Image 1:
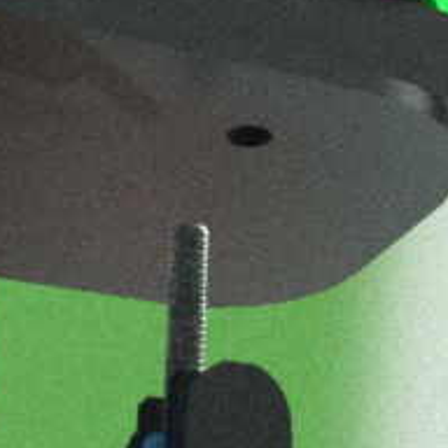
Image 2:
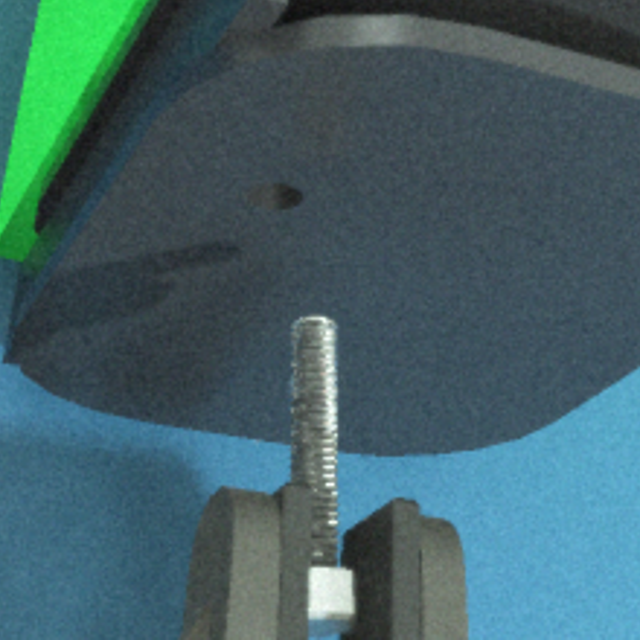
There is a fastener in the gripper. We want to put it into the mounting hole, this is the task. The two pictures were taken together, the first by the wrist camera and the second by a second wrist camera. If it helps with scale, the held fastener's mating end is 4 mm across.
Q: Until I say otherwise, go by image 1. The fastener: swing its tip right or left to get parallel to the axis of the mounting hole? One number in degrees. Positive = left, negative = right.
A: 0

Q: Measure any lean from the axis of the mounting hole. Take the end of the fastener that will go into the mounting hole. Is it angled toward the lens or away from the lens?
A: Toward the lens

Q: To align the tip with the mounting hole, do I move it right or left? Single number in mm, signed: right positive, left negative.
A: 6

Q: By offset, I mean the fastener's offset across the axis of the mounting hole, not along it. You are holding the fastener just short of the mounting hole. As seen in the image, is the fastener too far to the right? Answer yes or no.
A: No

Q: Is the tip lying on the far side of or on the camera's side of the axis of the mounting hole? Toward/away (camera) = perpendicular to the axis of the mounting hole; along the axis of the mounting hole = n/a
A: Far side
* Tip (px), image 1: [189, 229]
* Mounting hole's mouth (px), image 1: [249, 136]
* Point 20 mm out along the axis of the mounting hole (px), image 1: [247, 325]
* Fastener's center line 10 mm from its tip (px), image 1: [186, 328]
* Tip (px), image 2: [313, 324]
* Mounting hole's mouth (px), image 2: [274, 196]
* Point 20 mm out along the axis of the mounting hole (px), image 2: [259, 432]
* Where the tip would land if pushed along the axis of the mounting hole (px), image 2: [317, 230]
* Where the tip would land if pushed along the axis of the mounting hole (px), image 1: [193, 152]
